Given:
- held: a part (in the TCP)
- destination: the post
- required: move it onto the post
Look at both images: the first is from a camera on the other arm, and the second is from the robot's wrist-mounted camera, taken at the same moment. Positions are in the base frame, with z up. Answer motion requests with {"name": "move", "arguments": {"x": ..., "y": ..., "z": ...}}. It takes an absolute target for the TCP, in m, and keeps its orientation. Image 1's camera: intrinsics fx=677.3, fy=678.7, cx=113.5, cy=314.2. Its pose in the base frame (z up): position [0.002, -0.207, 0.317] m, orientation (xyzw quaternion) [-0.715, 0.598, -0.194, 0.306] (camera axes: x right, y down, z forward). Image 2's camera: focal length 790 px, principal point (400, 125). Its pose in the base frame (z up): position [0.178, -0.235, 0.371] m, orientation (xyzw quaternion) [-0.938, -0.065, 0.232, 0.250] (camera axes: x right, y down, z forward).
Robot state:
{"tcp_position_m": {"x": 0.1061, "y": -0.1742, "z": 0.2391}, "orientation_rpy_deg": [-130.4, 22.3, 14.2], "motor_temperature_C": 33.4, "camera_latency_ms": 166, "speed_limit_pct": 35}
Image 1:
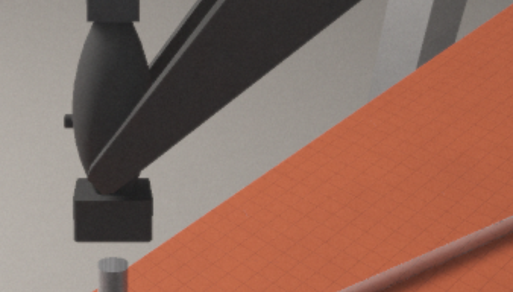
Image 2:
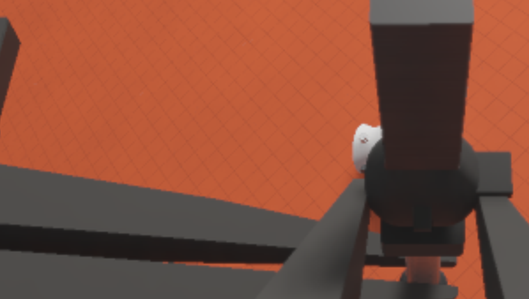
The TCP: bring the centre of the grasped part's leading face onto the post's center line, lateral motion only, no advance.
{"name": "move", "arguments": {"x": 0.1061, "y": -0.1742, "z": 0.2391}}
